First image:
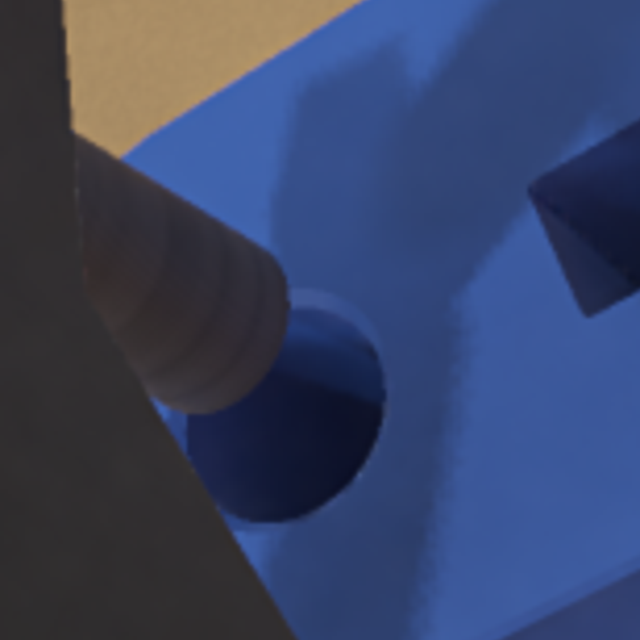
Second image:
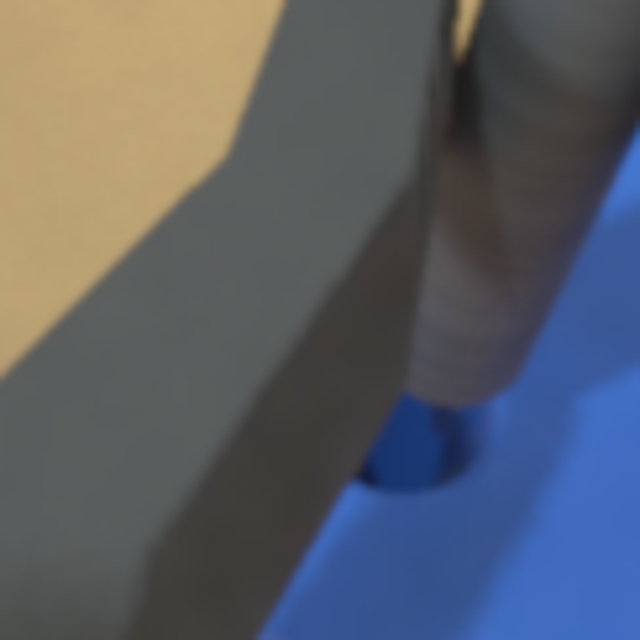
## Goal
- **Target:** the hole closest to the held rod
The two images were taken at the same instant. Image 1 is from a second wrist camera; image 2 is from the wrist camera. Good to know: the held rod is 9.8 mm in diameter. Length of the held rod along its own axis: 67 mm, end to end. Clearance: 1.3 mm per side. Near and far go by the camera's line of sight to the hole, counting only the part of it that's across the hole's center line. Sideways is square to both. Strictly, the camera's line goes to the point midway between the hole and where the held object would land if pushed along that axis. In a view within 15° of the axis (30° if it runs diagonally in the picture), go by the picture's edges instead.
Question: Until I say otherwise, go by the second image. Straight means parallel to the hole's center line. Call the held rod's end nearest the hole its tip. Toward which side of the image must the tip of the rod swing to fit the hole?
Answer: Left
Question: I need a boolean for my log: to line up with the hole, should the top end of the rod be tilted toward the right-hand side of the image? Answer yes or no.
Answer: yes
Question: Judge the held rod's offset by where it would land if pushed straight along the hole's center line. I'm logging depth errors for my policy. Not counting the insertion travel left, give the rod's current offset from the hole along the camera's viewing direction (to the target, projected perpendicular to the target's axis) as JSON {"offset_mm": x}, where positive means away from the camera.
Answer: {"offset_mm": 1.6}
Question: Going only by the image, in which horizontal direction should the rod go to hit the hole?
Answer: Leftward
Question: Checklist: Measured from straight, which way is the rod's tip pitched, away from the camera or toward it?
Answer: The tip is pitched 2° away from the camera.
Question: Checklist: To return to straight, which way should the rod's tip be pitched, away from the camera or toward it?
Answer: The tip should be pitched 2° toward the camera.
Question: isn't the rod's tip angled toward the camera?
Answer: no
